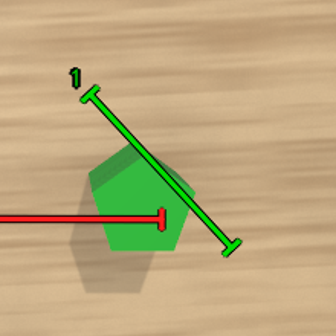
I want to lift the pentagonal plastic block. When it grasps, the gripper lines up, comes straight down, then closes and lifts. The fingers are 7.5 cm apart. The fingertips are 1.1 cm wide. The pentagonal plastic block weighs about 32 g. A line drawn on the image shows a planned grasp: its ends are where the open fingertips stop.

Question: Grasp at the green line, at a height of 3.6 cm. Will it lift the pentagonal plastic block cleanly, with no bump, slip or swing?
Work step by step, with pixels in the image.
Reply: Open fingertips: [89, 94] and [231, 247]
Way in: clear.
The fingers overlap it by 0.5 cm from their tips.
Width at the pads: 2.7 cm
Once gripped, the pads press on it about 20° from head-on.
Weight: about 32 g
Center of mass: [137, 197], 1.3 cm horizontally from the middle of where it's gripped
The pads can hold that.
Answer: Yes.
